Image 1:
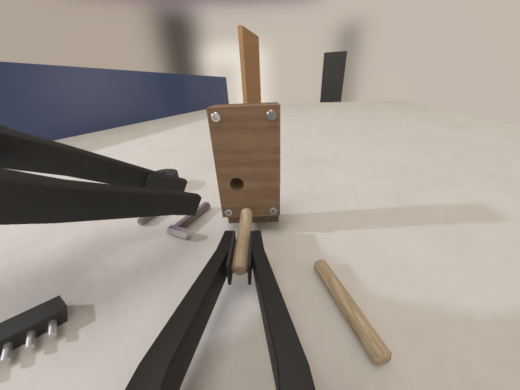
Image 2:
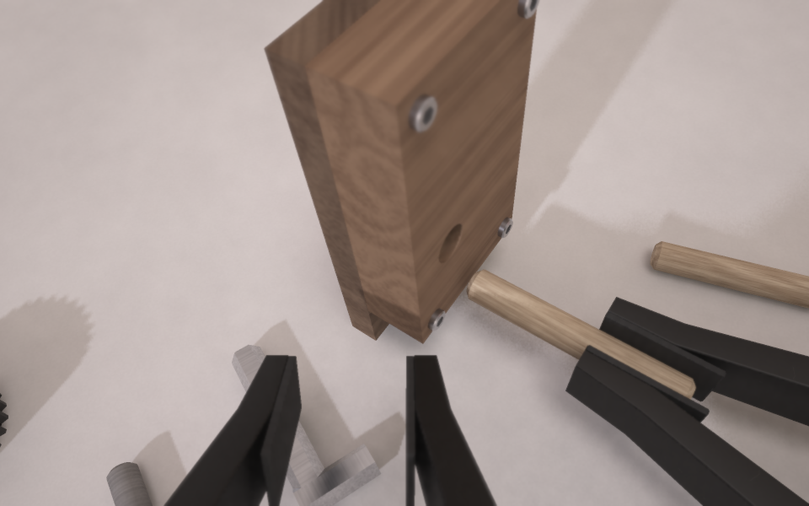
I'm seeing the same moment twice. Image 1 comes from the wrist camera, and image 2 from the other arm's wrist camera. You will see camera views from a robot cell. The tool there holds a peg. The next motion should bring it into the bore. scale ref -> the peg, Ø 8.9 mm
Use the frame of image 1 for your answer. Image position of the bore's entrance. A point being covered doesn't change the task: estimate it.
x=236, y=184
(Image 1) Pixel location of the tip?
x=246, y=212
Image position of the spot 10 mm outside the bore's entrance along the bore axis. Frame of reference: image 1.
x=235, y=190
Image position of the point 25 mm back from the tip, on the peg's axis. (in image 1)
x=244, y=232
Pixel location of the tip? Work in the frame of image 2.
x=472, y=282
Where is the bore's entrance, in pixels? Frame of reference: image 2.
x=451, y=243
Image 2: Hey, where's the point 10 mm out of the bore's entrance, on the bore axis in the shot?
x=488, y=263
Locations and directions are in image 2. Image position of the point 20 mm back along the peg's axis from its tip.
x=540, y=318
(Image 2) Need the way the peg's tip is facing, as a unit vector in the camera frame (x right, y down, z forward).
[-0.81, -0.44, 0.37]
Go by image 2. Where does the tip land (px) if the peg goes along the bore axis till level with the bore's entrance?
x=464, y=277
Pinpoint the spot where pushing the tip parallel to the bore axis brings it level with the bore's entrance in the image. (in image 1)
x=247, y=210
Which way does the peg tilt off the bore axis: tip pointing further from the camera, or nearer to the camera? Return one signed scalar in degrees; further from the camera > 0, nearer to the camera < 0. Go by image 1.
0
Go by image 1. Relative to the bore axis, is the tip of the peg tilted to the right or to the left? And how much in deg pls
0 degrees
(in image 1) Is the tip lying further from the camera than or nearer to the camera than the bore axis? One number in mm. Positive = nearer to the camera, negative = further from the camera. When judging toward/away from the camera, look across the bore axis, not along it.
-20.6
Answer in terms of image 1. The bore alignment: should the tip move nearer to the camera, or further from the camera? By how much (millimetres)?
20.6 mm nearer
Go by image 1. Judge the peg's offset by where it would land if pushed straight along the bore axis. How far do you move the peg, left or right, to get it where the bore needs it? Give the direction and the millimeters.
11.2 mm left
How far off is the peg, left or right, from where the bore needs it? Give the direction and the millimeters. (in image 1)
11.2 mm right
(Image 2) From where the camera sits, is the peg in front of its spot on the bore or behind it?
behind
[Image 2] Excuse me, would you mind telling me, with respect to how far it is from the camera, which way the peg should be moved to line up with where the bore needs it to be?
Nearer the camera
